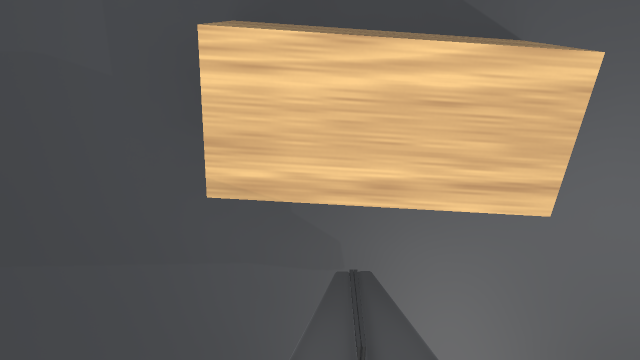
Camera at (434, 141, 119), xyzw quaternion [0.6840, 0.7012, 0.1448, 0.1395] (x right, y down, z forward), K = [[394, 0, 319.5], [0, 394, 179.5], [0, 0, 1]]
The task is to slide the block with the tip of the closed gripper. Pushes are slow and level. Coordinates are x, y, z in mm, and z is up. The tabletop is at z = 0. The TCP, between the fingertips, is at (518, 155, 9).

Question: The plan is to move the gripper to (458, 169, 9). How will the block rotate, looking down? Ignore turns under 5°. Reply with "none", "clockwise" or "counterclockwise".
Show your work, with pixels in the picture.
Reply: The push goes from (352, 281) to (416, 106).
In the picture, it goes mostly up.
The center of mass is at (379, 111). Projected to the push's height, it's at (375, 104).
The push's line passes right of the center of mass.
Pushing up, right of the center of mass, turns it counterclockwise.
Answer: counterclockwise

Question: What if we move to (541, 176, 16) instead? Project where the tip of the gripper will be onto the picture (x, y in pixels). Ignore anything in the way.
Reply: (412, 347)
